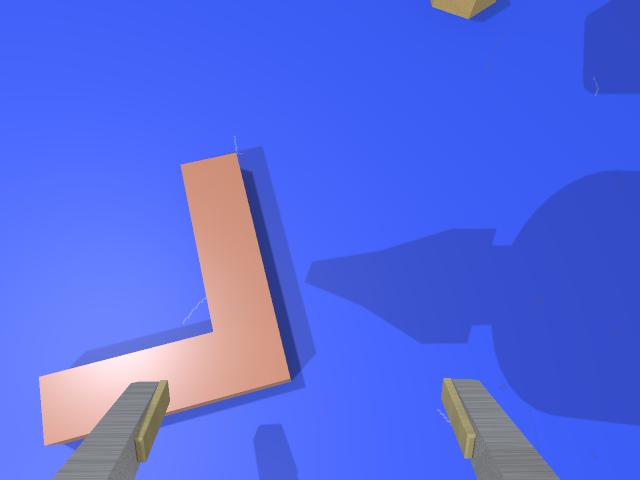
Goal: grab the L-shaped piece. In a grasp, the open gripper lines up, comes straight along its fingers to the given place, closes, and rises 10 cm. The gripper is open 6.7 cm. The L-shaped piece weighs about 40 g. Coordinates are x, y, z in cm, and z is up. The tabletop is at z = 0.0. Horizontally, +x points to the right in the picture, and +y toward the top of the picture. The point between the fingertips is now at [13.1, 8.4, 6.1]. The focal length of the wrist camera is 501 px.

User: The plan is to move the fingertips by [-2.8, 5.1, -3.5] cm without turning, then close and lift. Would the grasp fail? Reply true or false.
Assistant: true
